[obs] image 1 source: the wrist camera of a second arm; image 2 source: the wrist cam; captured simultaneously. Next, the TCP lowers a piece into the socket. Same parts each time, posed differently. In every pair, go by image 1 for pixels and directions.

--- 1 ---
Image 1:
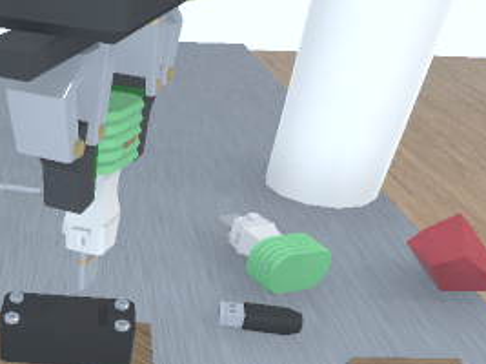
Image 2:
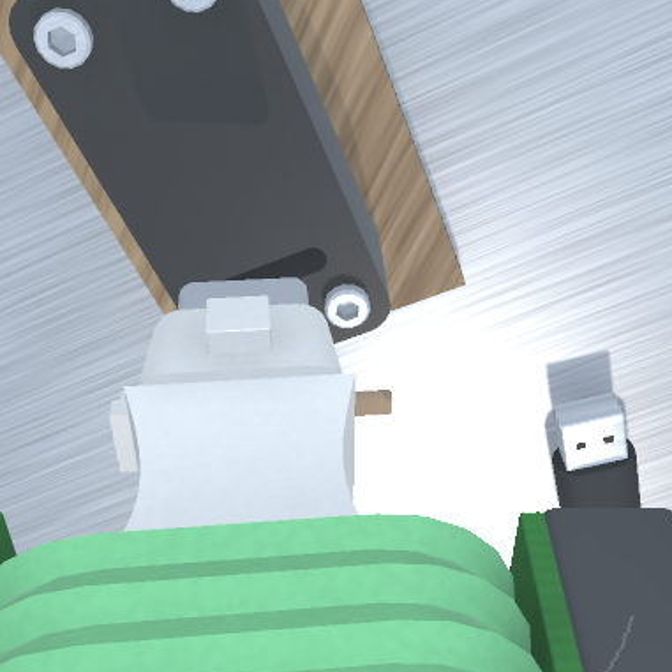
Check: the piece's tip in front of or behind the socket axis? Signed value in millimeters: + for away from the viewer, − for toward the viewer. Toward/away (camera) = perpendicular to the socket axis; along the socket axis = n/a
0.1
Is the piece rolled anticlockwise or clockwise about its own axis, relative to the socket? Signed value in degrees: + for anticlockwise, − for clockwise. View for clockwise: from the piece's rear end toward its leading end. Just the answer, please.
-21.9
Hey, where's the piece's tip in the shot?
(87, 283)
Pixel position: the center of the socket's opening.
(102, 314)
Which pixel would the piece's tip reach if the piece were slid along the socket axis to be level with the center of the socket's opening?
(84, 313)

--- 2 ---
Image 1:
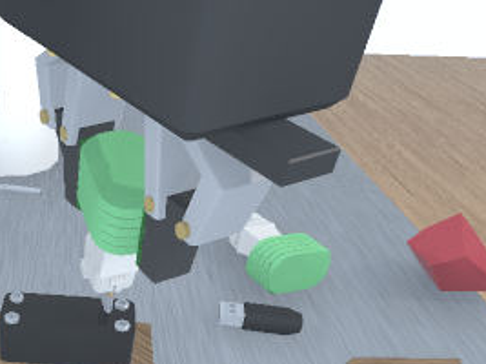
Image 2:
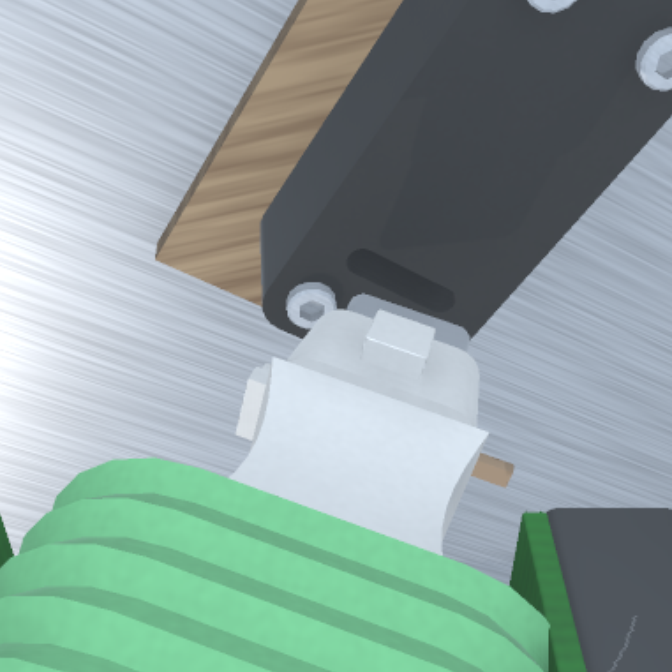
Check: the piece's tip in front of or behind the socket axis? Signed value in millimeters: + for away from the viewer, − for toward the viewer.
-0.1
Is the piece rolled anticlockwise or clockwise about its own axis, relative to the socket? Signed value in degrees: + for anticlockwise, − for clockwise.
19.0
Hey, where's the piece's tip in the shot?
(104, 299)
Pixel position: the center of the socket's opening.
(102, 314)
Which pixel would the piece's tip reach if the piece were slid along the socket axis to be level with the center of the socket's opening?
(102, 314)
